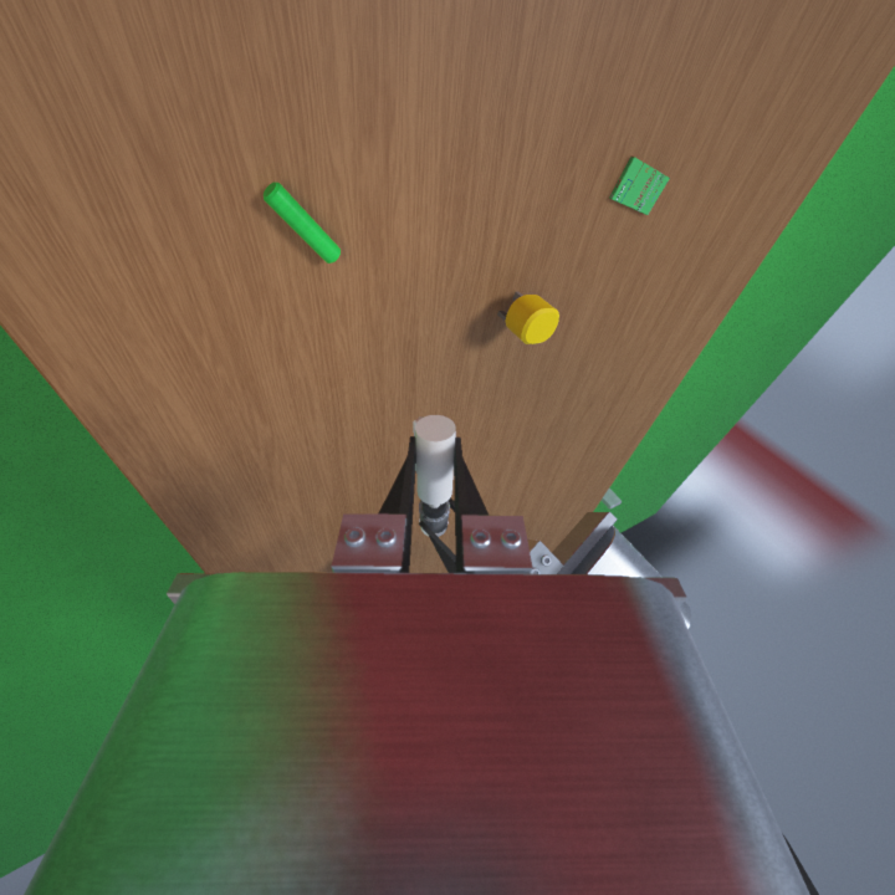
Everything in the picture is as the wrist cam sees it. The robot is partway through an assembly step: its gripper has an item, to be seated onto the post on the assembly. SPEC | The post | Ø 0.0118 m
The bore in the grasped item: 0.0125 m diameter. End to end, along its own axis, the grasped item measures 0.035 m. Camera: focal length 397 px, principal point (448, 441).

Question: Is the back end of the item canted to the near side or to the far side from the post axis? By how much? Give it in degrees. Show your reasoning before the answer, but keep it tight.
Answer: If it were straight, the item would be seen about 18° from end-on
It's seen about 40° from end-on
Its back end leans 40 - 18 = 22° to the far side, so its leading end points to the near side
Answer: Far side, 22 degrees
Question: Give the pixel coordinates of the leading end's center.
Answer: (434, 491)
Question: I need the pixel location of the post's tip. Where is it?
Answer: (434, 498)
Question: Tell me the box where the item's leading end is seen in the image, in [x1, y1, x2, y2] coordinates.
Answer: [417, 478, 451, 505]
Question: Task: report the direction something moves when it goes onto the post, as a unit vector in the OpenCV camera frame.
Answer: [-0.04, 0.42, 0.91]
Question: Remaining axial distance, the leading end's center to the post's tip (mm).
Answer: 10.7 mm
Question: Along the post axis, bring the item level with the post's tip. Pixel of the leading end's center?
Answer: (434, 499)
